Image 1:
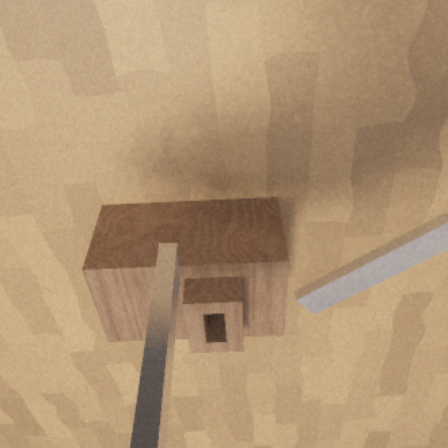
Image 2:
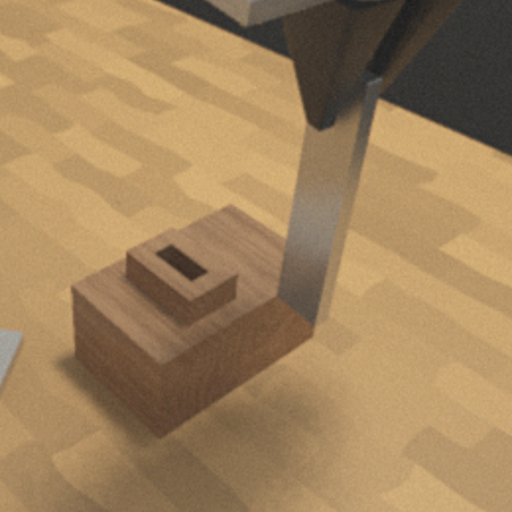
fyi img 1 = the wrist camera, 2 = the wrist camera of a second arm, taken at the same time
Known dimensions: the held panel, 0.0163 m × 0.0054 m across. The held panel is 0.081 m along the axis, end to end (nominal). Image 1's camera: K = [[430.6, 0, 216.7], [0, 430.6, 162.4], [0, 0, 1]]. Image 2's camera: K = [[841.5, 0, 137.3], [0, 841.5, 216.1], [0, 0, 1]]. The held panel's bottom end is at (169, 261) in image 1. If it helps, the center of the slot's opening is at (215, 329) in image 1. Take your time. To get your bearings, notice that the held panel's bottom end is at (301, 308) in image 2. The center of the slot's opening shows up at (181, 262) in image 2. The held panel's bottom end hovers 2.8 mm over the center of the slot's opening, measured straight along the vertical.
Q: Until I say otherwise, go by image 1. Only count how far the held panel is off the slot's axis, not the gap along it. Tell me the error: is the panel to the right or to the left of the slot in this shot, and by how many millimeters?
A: To the left, 16.2 millimeters
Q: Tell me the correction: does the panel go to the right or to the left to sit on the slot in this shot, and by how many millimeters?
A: To the right, 16.2 millimeters
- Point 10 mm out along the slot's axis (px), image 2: (182, 238)
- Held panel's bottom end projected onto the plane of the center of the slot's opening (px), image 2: (300, 314)
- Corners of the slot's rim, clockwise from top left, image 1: (203, 314), (224, 313), (226, 342), (206, 343)
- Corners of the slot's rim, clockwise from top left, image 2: (153, 252), (171, 243), (209, 271), (191, 281)
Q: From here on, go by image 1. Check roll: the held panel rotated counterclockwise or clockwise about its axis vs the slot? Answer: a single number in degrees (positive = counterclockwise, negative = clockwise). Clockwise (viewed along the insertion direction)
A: -3
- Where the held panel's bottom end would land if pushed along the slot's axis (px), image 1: (170, 254)
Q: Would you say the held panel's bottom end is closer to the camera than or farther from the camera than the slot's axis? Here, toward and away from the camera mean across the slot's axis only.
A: Closer
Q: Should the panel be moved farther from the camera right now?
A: Yes
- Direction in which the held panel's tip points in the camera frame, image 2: [-0.02, 0.78, 0.62]
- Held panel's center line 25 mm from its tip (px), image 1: (162, 334)
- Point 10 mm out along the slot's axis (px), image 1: (215, 354)
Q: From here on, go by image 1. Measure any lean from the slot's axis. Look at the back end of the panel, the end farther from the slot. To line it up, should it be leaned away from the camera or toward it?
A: Away
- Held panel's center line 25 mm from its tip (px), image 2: (314, 244)
